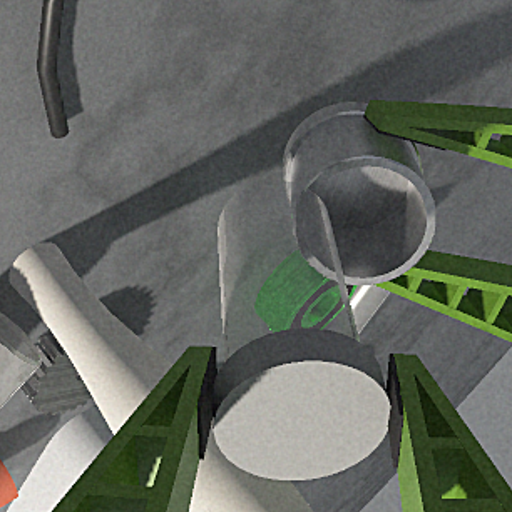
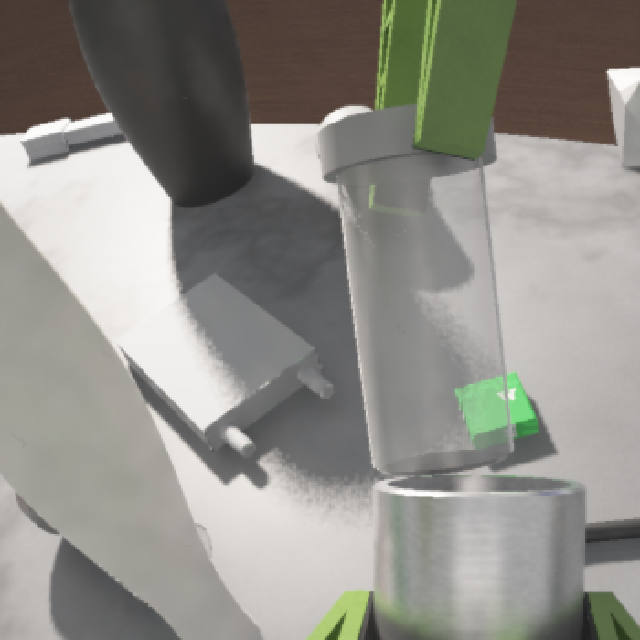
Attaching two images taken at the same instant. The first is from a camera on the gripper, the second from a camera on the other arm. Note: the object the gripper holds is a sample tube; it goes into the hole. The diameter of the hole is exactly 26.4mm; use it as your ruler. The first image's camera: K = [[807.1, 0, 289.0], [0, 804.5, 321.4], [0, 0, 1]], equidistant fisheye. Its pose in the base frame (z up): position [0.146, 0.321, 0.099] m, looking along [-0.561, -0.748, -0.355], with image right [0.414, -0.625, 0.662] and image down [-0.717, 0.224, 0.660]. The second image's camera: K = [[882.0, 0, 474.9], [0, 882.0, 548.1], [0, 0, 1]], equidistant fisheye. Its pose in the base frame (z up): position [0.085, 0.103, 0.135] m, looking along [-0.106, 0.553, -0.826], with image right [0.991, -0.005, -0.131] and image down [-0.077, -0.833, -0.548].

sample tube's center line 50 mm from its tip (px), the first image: (299, 400)
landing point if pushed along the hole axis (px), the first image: (273, 222)
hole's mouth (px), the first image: (365, 224)
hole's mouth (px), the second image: (479, 483)
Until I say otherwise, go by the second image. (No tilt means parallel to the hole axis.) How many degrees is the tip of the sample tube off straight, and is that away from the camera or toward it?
6°, away from the camera
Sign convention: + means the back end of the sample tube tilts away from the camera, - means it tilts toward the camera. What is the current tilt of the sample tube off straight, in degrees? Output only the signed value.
-6
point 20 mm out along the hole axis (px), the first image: (377, 269)
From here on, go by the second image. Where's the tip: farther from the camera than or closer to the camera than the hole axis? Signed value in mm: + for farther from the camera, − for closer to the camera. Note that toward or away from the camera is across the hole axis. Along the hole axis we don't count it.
+18.6
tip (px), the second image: (443, 462)
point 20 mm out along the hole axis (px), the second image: (479, 343)
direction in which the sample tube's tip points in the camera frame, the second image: [0.11, 0.96, 0.27]
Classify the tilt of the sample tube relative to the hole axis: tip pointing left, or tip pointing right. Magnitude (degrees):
right, 7°
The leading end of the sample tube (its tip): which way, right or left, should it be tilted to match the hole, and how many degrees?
Left, 7°
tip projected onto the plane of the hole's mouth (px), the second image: (443, 473)
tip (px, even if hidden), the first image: (273, 225)
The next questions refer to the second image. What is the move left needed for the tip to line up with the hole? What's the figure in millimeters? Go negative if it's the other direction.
-5.4
